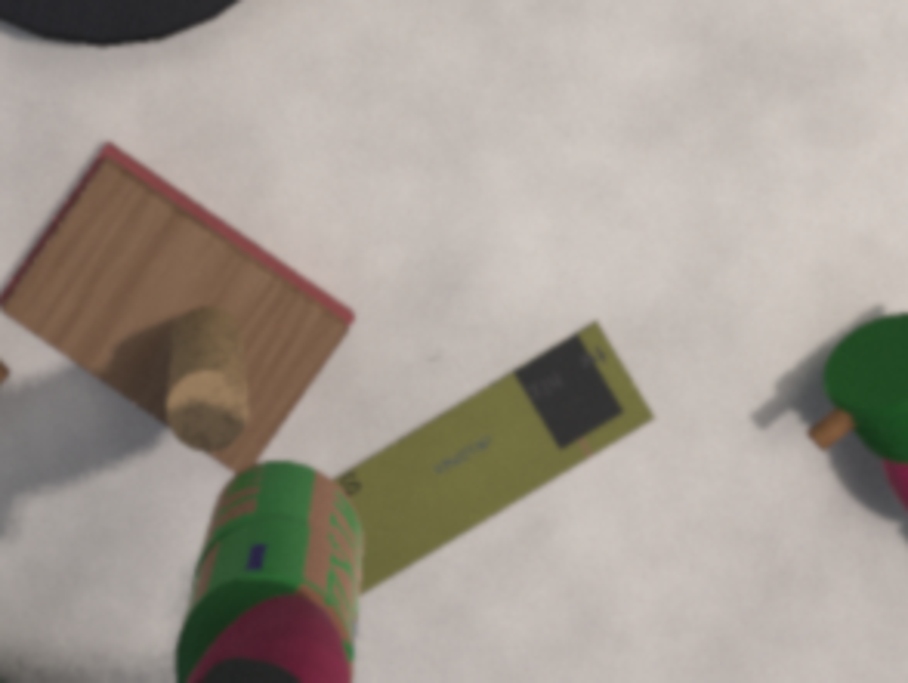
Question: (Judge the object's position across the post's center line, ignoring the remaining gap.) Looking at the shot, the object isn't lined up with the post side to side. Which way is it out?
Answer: Right

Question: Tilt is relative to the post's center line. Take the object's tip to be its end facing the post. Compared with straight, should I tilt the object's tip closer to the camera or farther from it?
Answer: Farther from the camera.

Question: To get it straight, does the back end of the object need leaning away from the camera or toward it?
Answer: Toward the camera

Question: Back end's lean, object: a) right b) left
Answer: b

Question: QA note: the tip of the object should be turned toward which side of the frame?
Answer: Left

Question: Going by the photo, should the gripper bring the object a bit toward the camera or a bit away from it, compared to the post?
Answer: A bit toward the camera, 4.8 mm.
